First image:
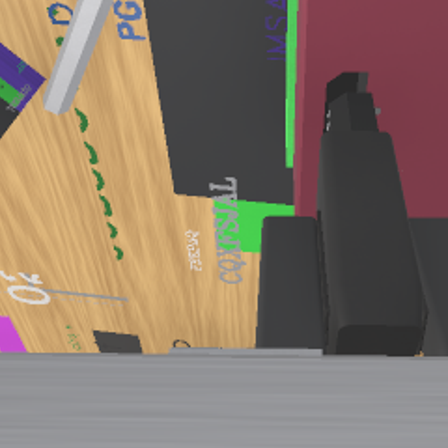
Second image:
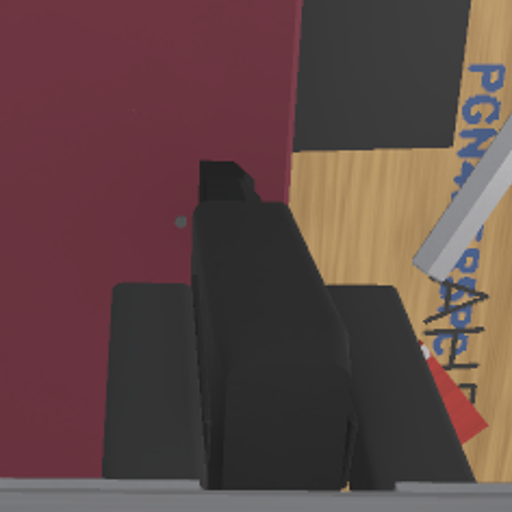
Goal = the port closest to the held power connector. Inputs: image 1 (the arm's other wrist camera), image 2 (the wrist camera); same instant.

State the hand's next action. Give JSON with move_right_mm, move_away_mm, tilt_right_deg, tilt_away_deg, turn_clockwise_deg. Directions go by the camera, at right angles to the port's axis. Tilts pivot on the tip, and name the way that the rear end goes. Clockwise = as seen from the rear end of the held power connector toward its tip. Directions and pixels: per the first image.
{"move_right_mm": 0.0, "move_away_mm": 0.0, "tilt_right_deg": 0, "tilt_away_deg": 0, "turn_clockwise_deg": 0}
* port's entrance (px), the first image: (344, 110)
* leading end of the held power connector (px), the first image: (346, 129)
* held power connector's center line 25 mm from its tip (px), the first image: (356, 213)
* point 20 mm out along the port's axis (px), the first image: (351, 169)
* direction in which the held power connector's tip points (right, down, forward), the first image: [0.01, -0.65, 0.76]
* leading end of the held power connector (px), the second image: (229, 238)
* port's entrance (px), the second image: (225, 221)
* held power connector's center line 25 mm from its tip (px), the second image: (247, 311)
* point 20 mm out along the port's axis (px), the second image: (237, 272)
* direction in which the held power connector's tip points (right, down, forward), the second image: [0.00, -0.32, 0.95]
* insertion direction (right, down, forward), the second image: [0.01, -0.32, 0.95]
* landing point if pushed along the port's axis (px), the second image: (225, 221)
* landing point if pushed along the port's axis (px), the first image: (344, 110)
